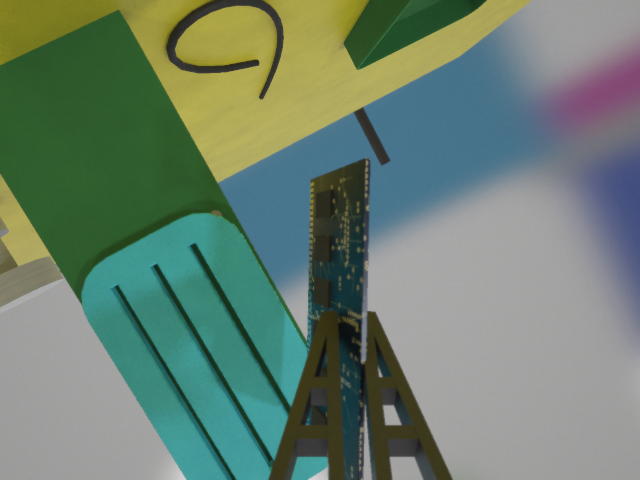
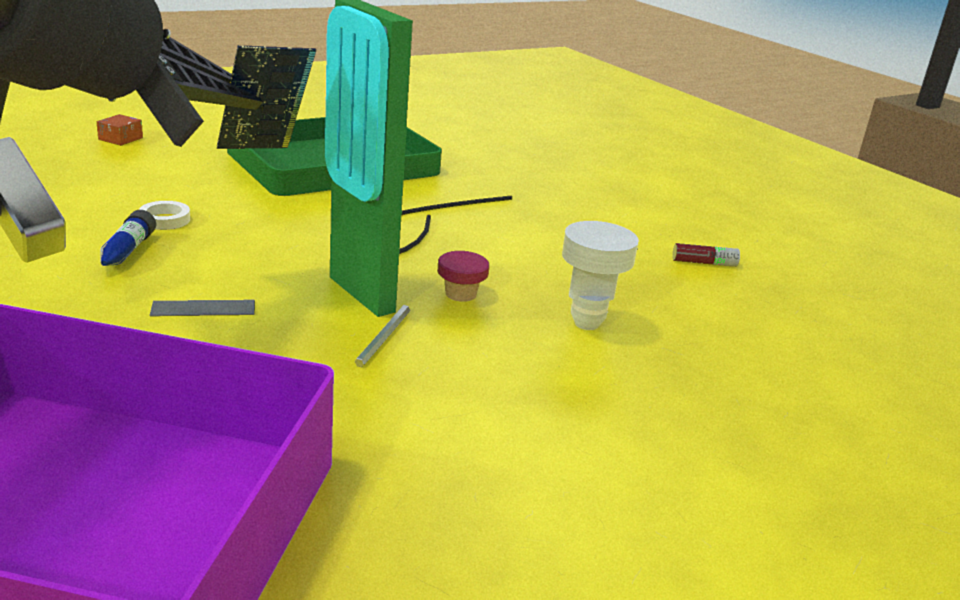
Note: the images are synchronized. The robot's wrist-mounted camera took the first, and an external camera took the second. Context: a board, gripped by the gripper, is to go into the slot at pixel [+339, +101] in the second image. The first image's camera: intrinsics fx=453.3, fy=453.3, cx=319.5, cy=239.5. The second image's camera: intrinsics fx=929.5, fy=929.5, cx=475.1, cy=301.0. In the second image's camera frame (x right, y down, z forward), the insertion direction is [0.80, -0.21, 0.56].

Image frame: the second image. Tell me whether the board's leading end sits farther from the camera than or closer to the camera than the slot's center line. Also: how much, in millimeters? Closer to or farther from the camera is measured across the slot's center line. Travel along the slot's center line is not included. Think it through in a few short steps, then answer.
The second image: leading end at [301, 101], slot at [339, 101]
The first image: leading end at [309, 303], slot at [251, 347]
Let g be the gap along the axis, d the offset away from the second image's camera, and s the offset downward in the second image
s ≈ -2.6 mm
In the second image it looks 23.8 mm out along the axis: 0.88 g + 0.48 d = 23.8
In the first image it looks -14.8 mm out along the axis: 0.27 g - 0.72 d - 0.65 s = -14.8
Solving: g = 12.1 mm, d = 27.4 mm
Answer: Farther, 27.4 mm
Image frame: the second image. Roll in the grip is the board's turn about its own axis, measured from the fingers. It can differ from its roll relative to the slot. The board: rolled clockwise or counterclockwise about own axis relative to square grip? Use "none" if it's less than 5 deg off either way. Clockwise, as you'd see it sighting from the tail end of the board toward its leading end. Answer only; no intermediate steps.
none
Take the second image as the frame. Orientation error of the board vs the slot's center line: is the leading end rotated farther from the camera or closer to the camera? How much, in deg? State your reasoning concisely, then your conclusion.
Leading end at [301, 101]
20 mm back along its center line: [270, 100]
If it were straight, that would be at [272, 104]
The difference has a component of 1.9 px farther from the camera
At about 0.68 px/mm, that's 1.9 / 0.68 = 2.8 mm
Its tail end leans asin(2.8 / 20) = 8° that way, so its leading end points closer to the camera
Answer: Closer, 8 deg
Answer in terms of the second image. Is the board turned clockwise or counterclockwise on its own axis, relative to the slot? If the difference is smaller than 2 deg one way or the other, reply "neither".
Clockwise
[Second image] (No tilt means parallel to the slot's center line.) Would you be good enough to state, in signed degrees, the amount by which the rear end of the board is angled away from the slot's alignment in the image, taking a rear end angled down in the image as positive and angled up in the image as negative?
-6°
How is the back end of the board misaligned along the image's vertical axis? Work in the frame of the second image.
Tilted up
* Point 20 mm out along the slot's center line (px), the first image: [251, 364]
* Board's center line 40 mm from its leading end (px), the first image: [353, 324]
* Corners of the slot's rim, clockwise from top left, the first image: [189, 248], [196, 244], [310, 441], [303, 445]
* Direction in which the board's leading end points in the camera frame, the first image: [-0.32, -0.01, 0.95]
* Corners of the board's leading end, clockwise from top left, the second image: [315, 50], [316, 52], [288, 146], [287, 144]
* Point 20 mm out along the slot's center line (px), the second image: [310, 104]
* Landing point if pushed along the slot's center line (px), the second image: [318, 99]
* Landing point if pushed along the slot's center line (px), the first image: [305, 297]
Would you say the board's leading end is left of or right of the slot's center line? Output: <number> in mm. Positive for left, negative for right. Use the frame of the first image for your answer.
-20.7
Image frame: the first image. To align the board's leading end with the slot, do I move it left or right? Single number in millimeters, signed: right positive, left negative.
-20.7
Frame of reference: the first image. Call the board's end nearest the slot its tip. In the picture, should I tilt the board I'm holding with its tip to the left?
No
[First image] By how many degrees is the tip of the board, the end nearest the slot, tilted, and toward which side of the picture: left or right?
10° to the left
